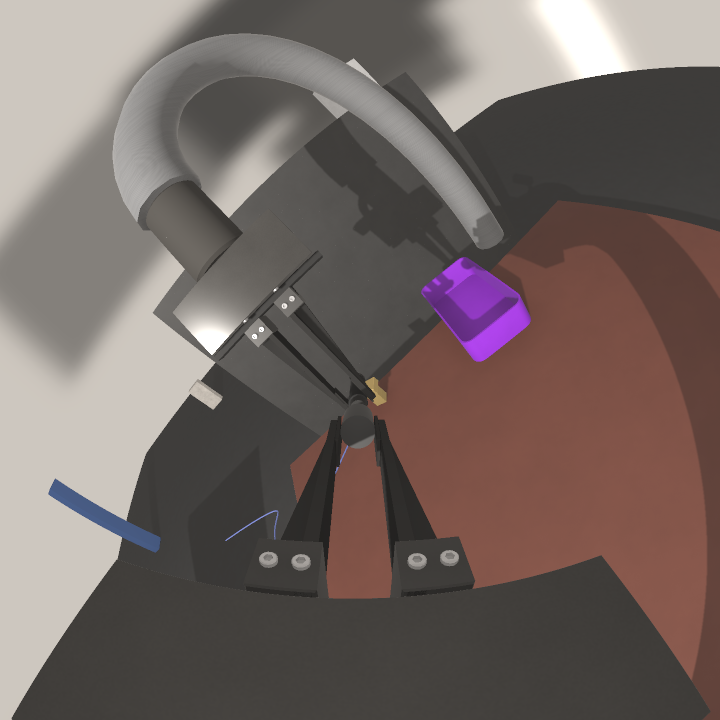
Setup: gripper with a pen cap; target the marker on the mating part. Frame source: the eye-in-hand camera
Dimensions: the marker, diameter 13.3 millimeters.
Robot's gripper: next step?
Swing the pen cap's back end 5° to the far side, pivoting on its leading end. Shift the pen cap 10.1 mm to the far side. Then slide it straight on.

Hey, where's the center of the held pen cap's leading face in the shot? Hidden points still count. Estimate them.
(358, 417)

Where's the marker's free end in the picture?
(358, 410)

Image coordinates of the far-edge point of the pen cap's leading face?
(358, 431)

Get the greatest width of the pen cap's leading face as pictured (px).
29 px

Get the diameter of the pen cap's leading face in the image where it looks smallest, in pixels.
28 px

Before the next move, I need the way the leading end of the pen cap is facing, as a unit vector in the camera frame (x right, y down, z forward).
[0.00, -0.05, 1.00]

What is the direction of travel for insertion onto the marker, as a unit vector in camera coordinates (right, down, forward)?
[-0.01, -0.13, 0.99]

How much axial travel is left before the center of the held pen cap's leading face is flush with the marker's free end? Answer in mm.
Can't tell exactly from this far: roughly 41 to 67 mm. A closer look would help.

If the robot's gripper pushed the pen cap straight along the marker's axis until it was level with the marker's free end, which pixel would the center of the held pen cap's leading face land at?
(358, 397)

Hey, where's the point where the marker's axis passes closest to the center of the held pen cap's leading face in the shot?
(358, 433)
